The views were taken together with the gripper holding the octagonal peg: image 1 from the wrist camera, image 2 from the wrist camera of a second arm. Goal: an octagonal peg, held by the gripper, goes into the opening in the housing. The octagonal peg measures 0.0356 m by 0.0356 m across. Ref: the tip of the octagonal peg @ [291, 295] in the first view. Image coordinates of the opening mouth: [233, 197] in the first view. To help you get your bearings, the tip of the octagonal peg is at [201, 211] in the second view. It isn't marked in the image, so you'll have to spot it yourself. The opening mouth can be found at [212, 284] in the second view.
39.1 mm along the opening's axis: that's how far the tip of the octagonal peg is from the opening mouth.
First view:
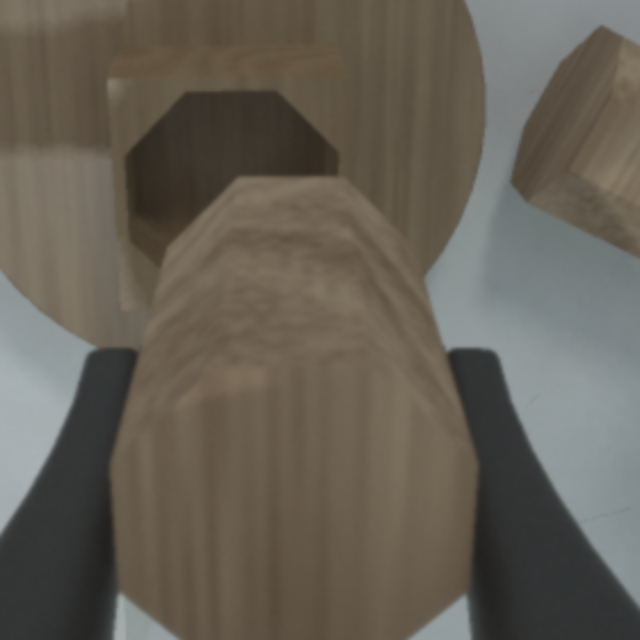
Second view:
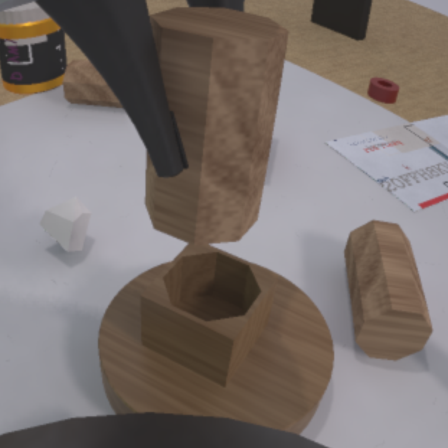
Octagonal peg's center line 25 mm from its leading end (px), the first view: [292, 365]
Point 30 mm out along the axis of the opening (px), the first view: [238, 253]
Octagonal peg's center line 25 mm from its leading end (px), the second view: [207, 146]
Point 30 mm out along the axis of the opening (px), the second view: [218, 225]
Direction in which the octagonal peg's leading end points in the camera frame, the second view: [-0.03, 0.69, 0.73]
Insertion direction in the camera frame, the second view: [0.01, 0.64, 0.77]
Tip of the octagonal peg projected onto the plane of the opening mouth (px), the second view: [194, 291]
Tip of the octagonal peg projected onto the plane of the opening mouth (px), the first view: [275, 216]

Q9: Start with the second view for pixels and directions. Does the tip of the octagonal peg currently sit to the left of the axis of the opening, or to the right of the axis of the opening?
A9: Left

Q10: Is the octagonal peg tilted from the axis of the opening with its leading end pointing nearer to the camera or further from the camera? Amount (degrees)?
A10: 3° nearer

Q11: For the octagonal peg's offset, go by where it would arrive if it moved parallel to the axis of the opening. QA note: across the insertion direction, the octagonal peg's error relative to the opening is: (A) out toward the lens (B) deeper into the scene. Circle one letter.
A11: A
